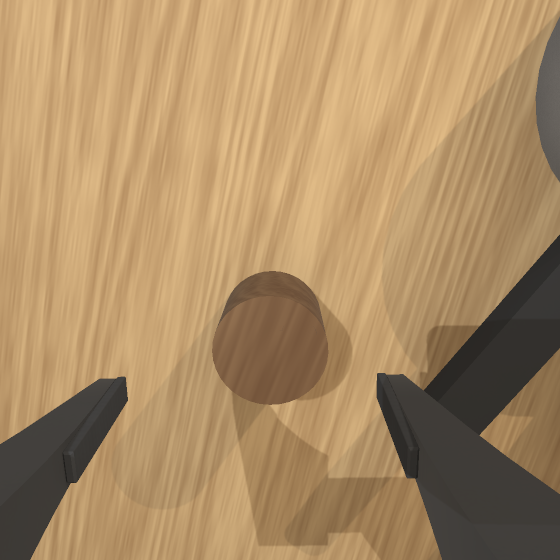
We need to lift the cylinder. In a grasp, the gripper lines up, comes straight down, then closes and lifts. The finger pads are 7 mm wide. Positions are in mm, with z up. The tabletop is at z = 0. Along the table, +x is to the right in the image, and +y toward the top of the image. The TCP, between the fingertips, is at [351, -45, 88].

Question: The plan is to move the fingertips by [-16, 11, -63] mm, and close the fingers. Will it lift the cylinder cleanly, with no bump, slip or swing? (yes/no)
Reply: no

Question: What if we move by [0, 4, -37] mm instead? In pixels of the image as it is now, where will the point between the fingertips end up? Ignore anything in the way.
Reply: [257, 328]

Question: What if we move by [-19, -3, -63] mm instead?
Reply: [212, 321]

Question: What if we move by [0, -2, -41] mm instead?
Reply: [258, 341]

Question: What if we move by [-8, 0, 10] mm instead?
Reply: [217, 403]

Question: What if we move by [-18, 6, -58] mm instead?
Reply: [212, 304]

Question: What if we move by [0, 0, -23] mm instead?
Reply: [255, 353]

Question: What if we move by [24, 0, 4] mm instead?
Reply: [341, 393]

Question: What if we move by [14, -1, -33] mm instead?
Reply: [300, 344]
